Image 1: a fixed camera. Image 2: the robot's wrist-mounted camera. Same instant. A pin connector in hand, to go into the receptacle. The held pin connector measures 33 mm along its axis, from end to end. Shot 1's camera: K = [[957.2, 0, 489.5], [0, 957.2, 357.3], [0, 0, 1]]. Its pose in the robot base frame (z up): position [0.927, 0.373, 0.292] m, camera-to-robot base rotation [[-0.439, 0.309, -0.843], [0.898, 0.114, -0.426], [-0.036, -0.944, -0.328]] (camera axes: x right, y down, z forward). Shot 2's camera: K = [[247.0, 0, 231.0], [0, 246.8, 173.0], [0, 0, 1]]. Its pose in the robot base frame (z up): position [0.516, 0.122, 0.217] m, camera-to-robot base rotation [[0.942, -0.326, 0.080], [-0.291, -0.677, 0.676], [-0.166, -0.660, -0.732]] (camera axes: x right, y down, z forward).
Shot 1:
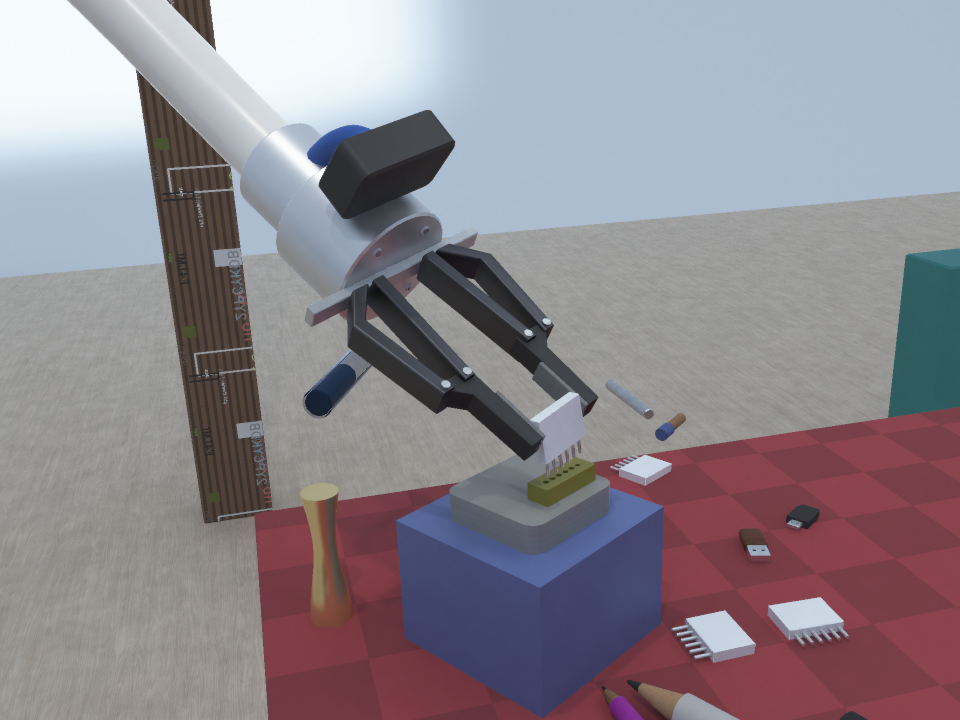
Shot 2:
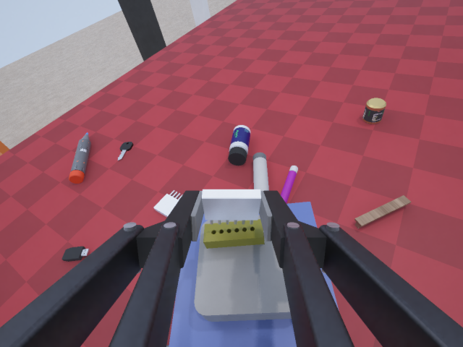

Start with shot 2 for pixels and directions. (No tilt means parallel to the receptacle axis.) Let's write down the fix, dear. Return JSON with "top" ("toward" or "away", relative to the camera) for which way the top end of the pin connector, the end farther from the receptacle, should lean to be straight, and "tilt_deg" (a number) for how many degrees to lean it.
{"top": "away", "tilt_deg": 5.6}
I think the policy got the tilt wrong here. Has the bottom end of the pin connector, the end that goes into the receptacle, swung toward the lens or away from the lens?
away
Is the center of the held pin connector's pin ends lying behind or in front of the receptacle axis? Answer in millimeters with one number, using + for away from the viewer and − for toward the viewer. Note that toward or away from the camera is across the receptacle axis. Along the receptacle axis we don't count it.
2.0
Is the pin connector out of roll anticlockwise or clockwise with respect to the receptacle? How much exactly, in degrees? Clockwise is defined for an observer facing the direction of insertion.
0.3° clockwise
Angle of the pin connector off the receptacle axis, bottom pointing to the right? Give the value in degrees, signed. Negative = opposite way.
-8.4
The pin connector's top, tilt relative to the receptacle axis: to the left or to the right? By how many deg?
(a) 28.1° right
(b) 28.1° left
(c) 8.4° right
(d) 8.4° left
c
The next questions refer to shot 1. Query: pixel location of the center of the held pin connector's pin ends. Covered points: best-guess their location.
[565, 464]
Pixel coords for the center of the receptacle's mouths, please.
[562, 473]
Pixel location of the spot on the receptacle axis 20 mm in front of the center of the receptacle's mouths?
[561, 437]
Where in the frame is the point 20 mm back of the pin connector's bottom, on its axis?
[558, 430]
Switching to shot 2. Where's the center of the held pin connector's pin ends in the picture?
[231, 223]
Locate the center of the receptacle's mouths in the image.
[232, 230]
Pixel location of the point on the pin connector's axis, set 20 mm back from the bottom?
[231, 206]
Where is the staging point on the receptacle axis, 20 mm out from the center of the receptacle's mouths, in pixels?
[227, 213]
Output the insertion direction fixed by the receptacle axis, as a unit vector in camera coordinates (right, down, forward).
[0.17, 0.66, 0.73]
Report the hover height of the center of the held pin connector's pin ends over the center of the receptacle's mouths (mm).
5.6
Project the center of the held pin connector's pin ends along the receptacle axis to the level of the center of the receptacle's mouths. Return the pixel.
[232, 227]
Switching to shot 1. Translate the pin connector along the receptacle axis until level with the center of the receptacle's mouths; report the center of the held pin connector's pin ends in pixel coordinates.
[565, 474]
